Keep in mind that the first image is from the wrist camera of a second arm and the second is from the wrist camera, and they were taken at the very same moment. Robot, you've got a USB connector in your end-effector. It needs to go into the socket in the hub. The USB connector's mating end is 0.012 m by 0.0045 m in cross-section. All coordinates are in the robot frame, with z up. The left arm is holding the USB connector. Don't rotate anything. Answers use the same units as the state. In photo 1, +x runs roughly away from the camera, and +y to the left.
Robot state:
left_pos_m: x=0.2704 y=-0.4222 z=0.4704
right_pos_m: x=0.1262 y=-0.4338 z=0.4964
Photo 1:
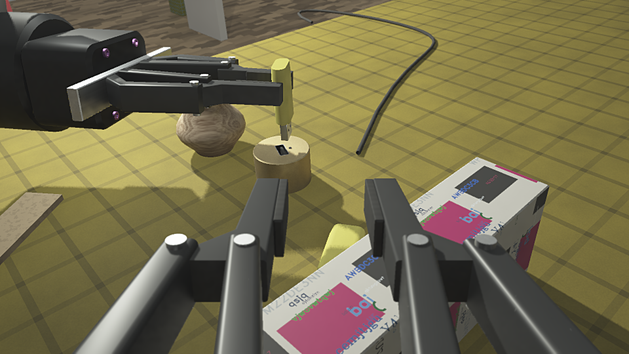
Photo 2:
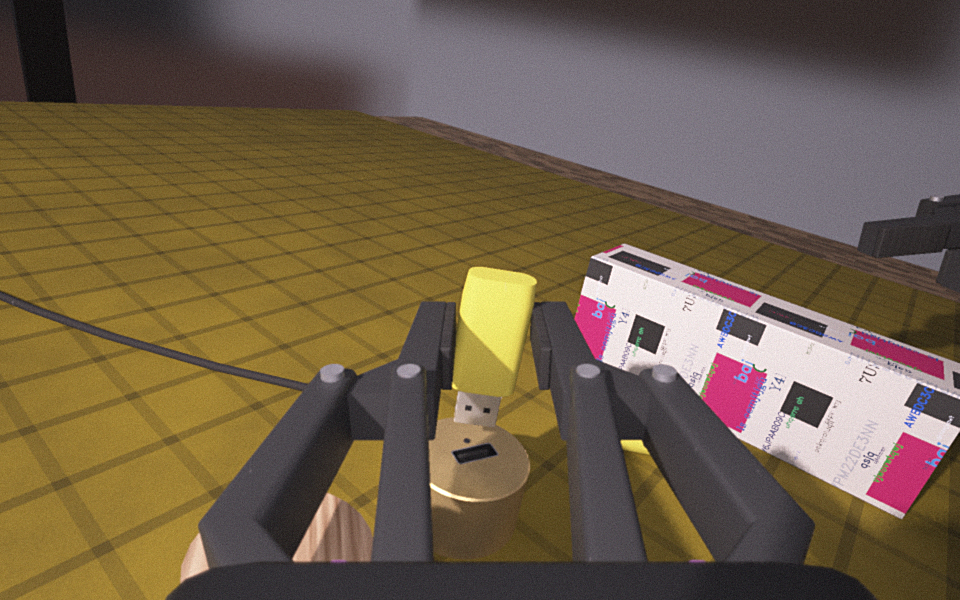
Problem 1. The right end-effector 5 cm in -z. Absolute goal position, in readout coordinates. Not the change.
x=0.1262 y=-0.4338 z=0.4464
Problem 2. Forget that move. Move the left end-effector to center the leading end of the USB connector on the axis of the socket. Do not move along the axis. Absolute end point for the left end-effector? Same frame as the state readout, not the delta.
x=0.2696 y=-0.4185 z=0.4704
